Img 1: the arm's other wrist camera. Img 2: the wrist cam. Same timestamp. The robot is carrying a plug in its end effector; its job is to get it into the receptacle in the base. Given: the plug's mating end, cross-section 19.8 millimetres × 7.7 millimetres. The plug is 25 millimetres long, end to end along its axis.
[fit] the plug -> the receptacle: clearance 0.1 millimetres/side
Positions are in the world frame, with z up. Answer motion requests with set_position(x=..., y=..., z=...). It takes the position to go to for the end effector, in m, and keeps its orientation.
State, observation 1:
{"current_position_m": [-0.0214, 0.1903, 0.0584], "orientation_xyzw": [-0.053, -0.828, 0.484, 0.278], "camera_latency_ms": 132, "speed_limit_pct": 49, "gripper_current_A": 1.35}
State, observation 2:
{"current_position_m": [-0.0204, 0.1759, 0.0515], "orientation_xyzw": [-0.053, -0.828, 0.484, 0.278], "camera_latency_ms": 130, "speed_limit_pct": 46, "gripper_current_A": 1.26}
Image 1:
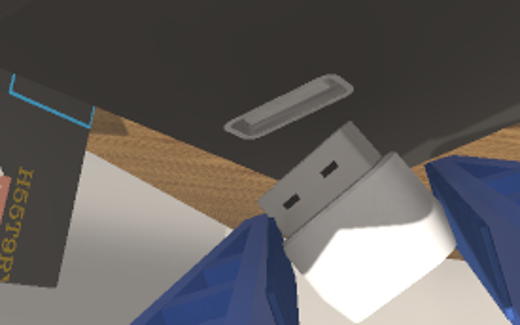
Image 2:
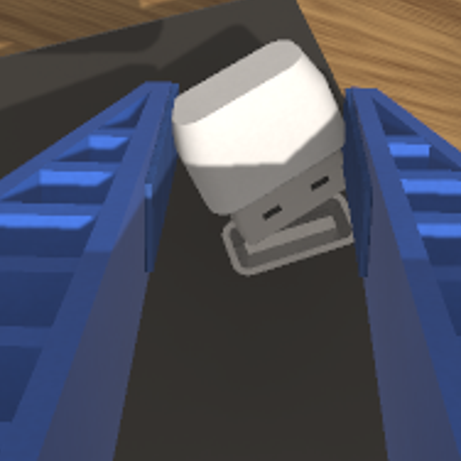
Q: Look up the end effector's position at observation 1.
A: [-0.0214, 0.1903, 0.0584]
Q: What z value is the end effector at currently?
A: 0.0515 m
